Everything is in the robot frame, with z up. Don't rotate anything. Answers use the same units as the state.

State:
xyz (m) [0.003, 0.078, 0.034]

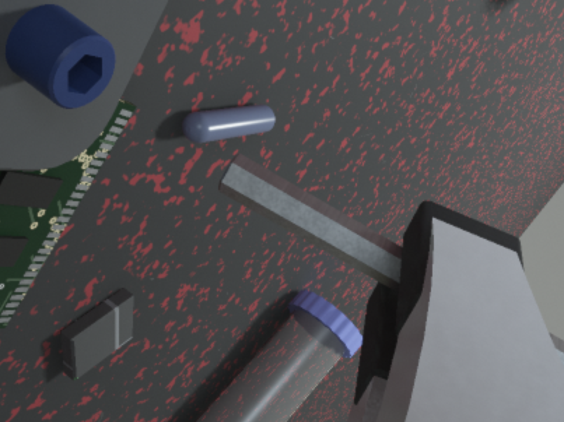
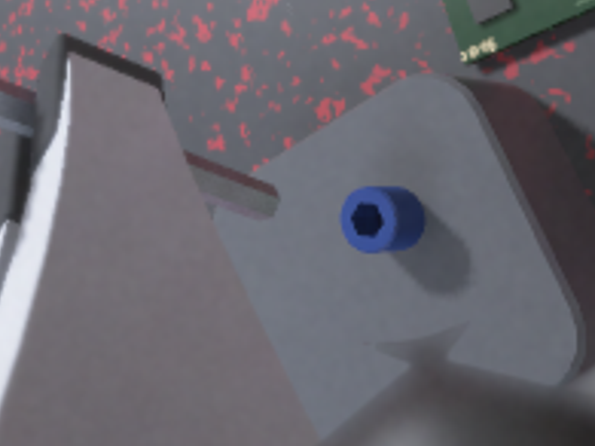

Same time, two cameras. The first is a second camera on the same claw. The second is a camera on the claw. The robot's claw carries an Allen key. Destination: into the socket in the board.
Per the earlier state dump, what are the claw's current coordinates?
[0.003, 0.078, 0.034]
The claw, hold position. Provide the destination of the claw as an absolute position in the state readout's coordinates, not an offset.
[0.003, 0.078, 0.034]
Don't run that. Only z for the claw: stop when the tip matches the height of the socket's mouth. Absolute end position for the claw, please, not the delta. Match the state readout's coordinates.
[0.003, 0.078, 0.012]
